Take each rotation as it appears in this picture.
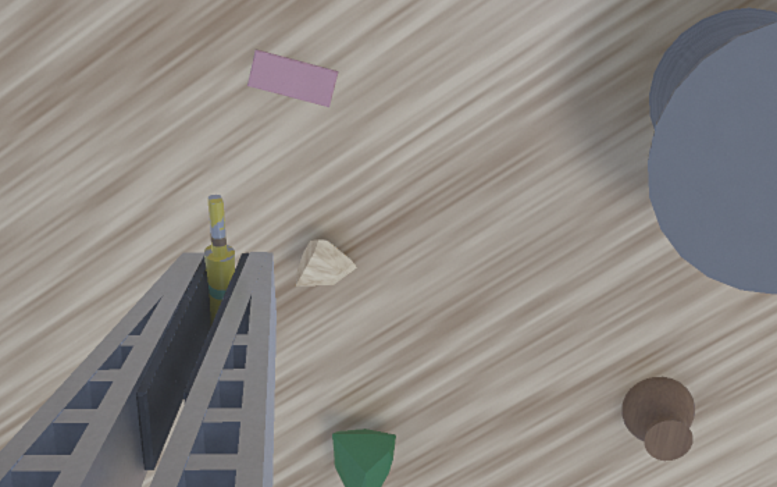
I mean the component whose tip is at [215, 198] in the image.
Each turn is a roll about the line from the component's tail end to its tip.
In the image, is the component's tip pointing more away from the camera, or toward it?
Toward
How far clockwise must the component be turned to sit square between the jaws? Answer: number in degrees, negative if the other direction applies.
19
